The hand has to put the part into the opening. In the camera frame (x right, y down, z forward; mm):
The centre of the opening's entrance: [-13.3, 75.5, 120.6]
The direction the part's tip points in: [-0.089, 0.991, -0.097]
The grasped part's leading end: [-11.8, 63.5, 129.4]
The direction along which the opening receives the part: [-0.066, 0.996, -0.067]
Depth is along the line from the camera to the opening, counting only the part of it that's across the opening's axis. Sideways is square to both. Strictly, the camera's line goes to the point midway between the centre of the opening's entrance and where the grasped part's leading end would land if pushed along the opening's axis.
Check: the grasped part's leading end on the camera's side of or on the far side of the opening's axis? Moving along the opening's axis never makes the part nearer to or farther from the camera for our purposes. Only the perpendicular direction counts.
Far side
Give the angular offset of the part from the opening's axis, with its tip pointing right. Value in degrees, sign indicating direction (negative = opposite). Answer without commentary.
-1.4
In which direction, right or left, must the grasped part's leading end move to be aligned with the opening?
Left
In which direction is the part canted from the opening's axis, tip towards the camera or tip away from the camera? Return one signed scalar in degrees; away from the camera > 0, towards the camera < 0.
-1.7
